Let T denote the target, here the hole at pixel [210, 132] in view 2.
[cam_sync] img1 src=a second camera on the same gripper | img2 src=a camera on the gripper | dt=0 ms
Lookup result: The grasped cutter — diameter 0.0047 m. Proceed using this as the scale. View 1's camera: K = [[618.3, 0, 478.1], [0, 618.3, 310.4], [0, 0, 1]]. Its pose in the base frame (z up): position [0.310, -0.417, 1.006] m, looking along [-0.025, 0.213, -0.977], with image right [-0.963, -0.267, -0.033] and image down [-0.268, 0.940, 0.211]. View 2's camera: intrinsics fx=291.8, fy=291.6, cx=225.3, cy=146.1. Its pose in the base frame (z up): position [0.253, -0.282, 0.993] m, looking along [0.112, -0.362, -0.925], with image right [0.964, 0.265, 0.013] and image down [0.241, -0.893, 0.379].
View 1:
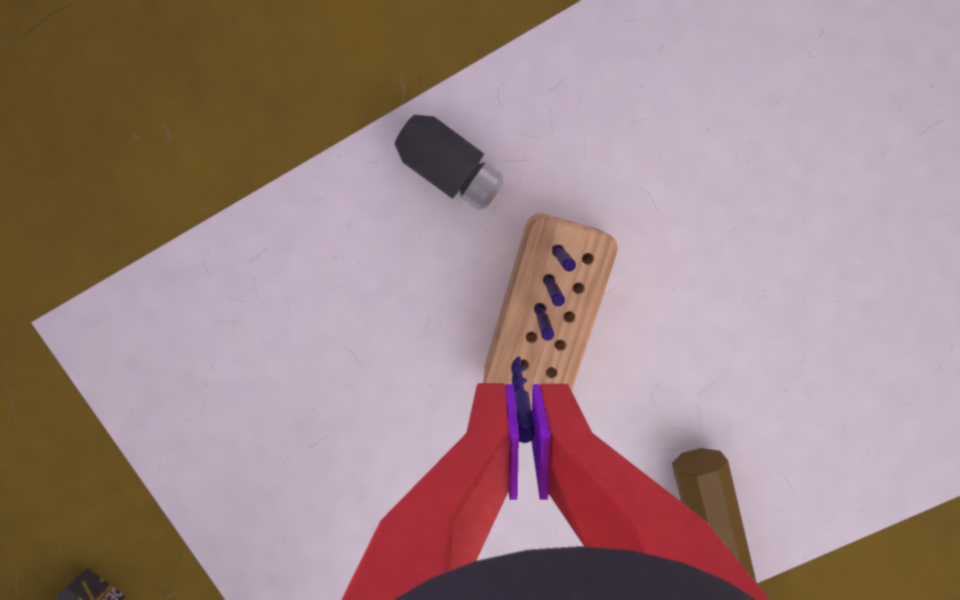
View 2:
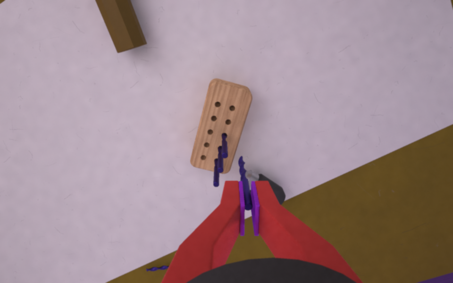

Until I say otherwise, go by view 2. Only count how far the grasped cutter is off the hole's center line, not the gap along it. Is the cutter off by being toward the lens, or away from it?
Toward the lens, 1.6 mm.

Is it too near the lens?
Yes

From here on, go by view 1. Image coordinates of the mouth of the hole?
(569, 317)

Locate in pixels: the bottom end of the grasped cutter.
(517, 362)

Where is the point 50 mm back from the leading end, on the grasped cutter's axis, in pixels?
(523, 421)

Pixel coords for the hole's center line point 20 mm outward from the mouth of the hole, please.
(574, 328)

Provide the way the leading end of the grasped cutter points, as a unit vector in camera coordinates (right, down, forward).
[0.03, -0.21, 0.98]

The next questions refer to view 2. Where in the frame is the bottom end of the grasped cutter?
(241, 158)

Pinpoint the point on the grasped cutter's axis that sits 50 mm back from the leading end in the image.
(246, 197)

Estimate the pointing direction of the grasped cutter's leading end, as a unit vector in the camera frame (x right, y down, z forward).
[-0.01, -0.38, 0.93]

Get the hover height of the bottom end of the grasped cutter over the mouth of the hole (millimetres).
61.2 mm

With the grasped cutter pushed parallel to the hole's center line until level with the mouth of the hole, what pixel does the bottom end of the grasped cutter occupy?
(236, 130)

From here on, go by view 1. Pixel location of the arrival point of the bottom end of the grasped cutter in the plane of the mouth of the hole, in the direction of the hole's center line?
(513, 320)

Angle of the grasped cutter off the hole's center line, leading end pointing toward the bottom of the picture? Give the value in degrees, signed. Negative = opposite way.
0.0
